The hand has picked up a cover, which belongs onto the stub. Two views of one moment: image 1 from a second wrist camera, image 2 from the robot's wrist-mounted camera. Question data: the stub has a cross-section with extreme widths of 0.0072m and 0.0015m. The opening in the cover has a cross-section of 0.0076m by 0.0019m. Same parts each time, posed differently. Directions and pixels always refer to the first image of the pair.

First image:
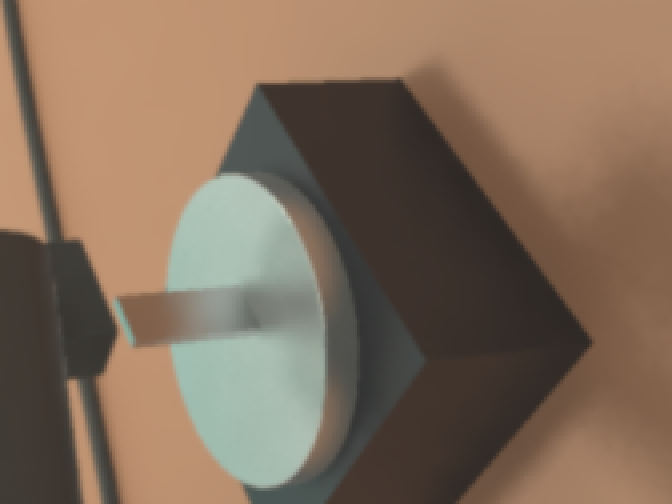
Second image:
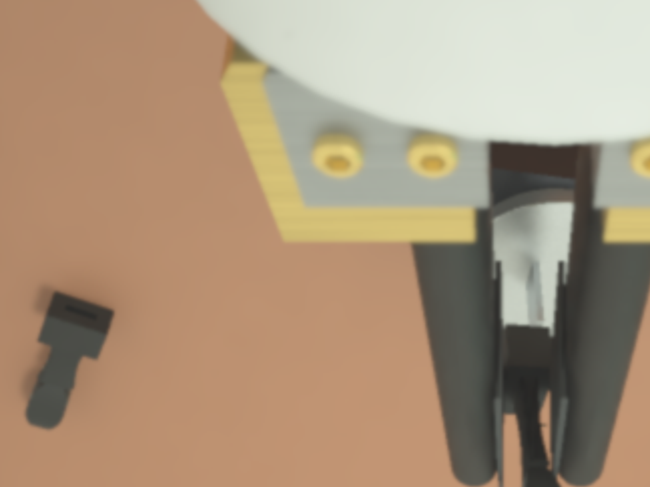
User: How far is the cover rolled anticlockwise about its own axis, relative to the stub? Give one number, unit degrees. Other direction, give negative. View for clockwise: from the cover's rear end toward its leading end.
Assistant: 0
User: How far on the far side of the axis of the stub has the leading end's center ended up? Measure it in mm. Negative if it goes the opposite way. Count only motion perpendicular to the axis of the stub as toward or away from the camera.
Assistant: -3
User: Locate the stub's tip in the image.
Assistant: (123, 321)

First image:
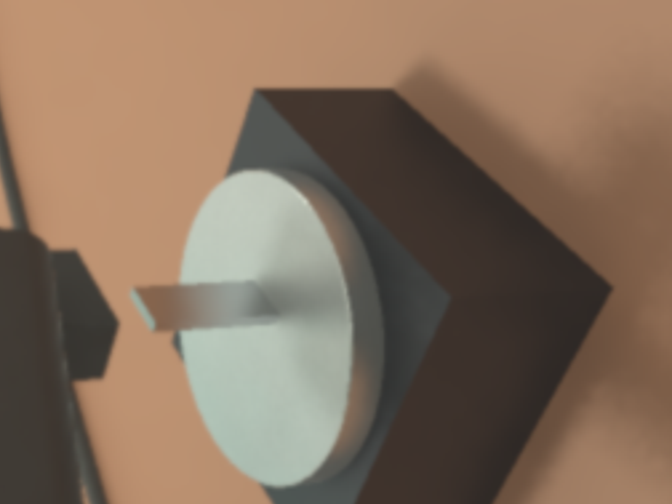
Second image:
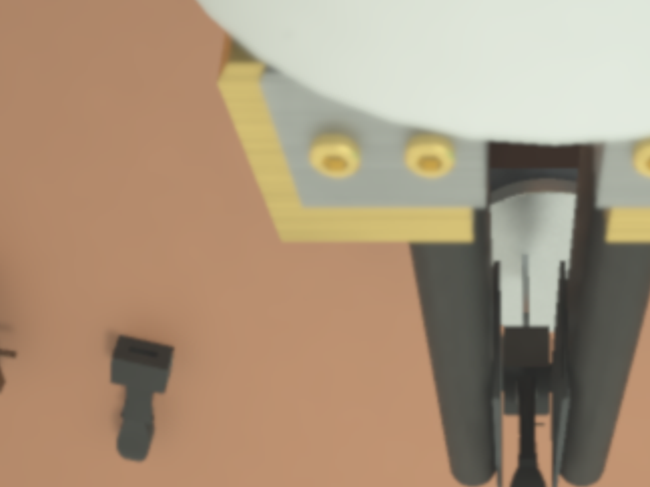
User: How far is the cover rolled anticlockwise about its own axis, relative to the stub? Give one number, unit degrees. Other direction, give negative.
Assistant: 0
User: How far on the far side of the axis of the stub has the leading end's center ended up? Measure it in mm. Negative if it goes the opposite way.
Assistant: 0
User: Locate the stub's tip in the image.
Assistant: (142, 309)

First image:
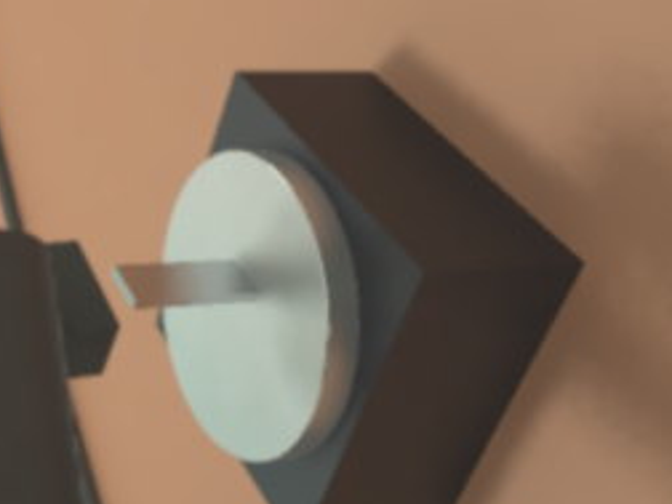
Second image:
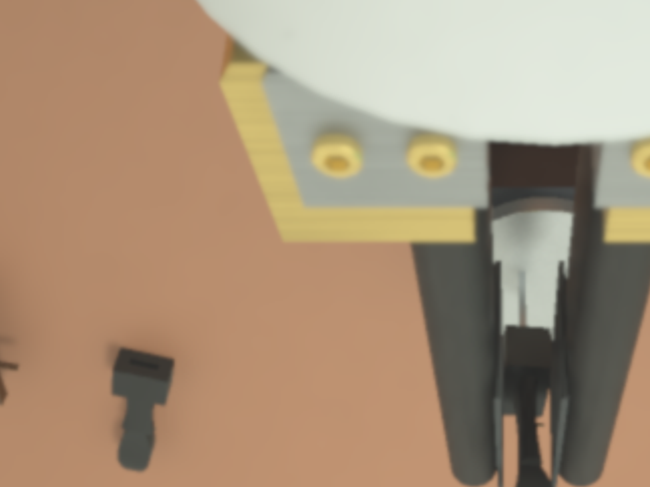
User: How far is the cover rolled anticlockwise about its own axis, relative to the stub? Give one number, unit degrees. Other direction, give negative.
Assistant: -8
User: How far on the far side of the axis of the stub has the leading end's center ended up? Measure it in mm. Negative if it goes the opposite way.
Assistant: -3
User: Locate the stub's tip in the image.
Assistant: (123, 286)

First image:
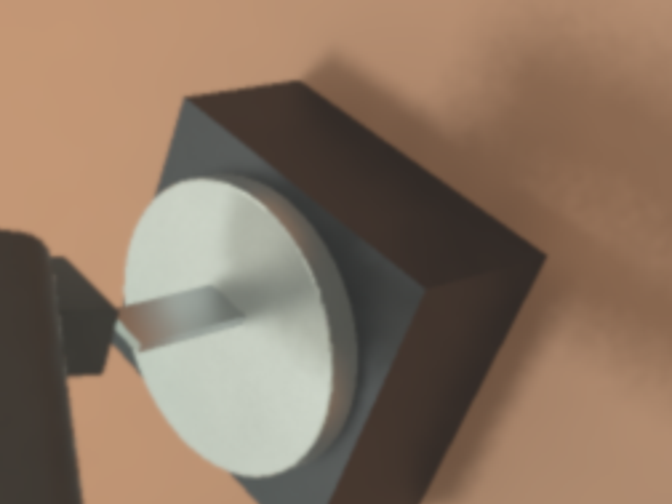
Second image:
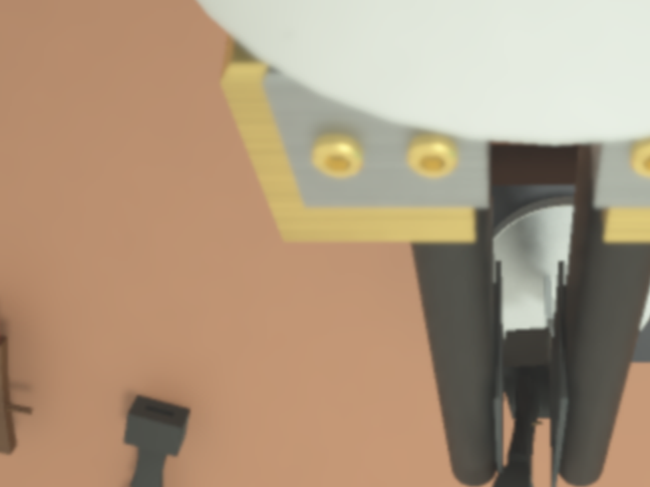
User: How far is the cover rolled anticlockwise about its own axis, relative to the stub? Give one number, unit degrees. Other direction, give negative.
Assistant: 10
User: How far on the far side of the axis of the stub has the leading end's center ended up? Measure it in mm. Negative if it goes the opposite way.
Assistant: -2
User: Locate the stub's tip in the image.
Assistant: (122, 331)
